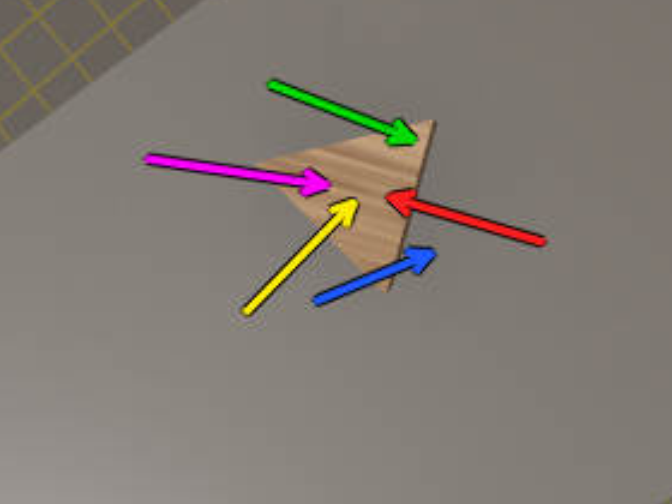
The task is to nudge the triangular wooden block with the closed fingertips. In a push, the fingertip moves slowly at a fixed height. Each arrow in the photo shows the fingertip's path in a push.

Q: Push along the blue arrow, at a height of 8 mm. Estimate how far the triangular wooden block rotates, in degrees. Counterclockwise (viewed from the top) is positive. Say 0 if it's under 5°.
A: 46
